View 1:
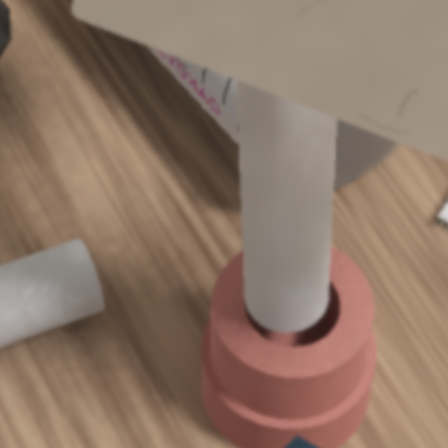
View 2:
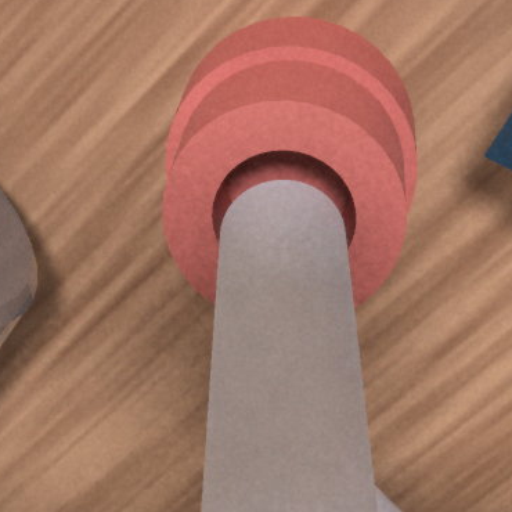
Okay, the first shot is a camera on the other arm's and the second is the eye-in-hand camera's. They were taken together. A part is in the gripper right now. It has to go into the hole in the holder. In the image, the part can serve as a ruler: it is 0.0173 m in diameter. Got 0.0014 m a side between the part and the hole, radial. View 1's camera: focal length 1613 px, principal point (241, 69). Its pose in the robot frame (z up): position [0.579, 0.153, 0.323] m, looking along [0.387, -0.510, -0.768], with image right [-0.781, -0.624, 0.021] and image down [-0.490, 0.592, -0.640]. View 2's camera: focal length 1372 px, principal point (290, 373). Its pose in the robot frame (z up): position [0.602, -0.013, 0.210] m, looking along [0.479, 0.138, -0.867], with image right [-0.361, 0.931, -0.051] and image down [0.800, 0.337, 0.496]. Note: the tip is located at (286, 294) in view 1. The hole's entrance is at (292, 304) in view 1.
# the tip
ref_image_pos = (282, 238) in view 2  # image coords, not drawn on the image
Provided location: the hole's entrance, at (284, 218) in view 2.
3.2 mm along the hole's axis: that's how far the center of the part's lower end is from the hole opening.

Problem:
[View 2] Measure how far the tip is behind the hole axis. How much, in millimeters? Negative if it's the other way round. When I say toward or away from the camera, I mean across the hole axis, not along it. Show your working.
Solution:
View 2: tip at (282, 238), hole at (284, 218)
View 1: tip at (286, 294), hole at (292, 304)
Let g be the gap along the axis, d the offset away from view 2's camera, and s the offset to the right in view 2
s ≈ 0.2 mm
In view 2 it looks 2.6 mm out along the axis: 0.4 g + 0.92 d = 2.6
In view 1 it looks -1.5 mm across the axis (right is positive): -0.94 d - 0.33 s = -1.5
Solving: g = 3.0 mm, d = 1.5 mm
Answer: 1.5

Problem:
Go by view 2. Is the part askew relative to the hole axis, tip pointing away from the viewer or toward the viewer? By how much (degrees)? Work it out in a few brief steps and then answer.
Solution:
Tip at (282, 238)
50 mm back along its center line: (287, 441)
If it were straight, that would be at (256, 432)
The difference has a component of 5.3 px away from the viewer
At about 7.96 px/mm, that's 5.3 / 7.96 = 0.7 mm
Its back end leans asin(0.7 / 50) = 1° that way, so its tip points toward the viewer
Answer: 1° toward

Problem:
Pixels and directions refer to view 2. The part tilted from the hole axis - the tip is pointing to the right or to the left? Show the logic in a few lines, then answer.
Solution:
Tip at (282, 238)
50 mm back along its center line: (287, 441)
If it were straight, that would be at (256, 432)
The difference has a component of 32.3 px to the right
At about 9.44 px/mm, that's 32.3 / 9.44 = 3.4 mm
Its back end leans asin(3.4 / 50) = 4° that way, so its tip points to the left
Answer: Left
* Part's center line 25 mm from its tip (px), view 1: (286, 232)
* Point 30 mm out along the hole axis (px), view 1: (299, 223)
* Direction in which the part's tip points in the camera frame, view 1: [0.02, 0.60, 0.80]
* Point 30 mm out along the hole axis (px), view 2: (270, 318)
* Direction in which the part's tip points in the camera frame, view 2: [-0.01, -0.52, 0.86]
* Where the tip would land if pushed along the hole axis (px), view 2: (284, 228)
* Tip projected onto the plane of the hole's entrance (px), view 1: (285, 303)
